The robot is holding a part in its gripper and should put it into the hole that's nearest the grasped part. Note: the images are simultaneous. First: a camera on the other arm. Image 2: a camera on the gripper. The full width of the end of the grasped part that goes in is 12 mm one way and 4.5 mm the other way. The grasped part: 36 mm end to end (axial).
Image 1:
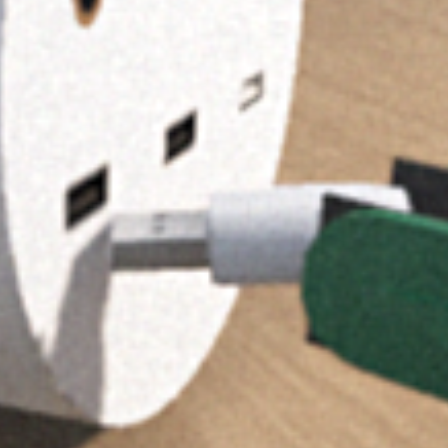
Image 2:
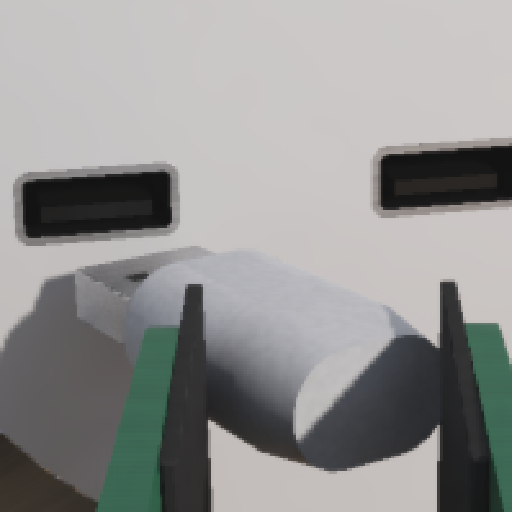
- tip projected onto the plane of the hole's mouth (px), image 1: x=96, y=240
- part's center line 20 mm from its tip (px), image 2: x=257, y=342
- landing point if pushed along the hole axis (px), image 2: x=134, y=271
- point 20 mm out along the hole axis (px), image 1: x=243, y=217
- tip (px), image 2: x=138, y=280
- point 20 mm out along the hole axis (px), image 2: x=127, y=288

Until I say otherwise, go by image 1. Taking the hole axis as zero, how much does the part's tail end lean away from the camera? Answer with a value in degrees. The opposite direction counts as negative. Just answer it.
17

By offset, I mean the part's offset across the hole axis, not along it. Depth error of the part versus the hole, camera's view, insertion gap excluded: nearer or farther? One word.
farther

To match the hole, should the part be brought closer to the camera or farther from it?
Closer
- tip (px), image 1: x=113, y=242
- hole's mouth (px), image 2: x=97, y=204

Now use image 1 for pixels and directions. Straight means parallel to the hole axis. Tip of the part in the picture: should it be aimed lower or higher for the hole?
higher

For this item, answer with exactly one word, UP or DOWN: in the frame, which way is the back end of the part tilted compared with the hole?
UP
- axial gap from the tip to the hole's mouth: 2 mm
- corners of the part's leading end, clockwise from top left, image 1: x=115, y=211, x=117, y=244, x=110, y=274, x=108, y=239
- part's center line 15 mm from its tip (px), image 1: x=233, y=237

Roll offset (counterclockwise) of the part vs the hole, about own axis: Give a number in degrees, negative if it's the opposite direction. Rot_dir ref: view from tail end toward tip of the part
0
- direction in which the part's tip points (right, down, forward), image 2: [-0.52, -0.19, 0.83]
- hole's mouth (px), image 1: x=87, y=196
